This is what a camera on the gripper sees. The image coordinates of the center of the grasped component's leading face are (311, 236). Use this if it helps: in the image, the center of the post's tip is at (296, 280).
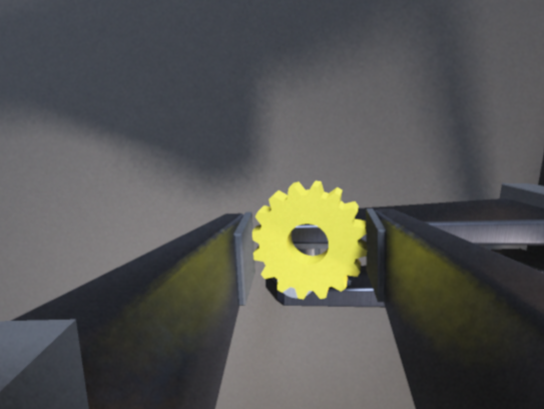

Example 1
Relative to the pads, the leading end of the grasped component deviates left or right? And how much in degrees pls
7.9° right
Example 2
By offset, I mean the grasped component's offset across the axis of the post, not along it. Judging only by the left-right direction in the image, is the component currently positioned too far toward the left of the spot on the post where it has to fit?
No
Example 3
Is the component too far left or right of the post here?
right
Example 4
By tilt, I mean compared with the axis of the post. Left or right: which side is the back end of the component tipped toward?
Left
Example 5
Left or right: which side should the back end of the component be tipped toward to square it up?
Right
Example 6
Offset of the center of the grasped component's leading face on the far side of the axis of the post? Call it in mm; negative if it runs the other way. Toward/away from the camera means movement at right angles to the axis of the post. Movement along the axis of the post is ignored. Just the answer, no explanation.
-13.6
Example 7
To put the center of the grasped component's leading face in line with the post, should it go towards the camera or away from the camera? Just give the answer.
Away
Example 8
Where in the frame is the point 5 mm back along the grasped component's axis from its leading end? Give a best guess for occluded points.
(308, 241)
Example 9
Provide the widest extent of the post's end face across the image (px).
38
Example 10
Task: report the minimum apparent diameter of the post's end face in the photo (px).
36
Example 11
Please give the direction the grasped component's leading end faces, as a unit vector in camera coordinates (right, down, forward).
[0.16, -0.26, 0.95]
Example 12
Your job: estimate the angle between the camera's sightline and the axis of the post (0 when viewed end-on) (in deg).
18.6
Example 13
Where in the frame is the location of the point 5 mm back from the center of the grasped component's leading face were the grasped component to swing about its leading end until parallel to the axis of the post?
(311, 241)
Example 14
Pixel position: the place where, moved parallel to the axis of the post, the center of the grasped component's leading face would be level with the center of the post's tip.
(311, 234)
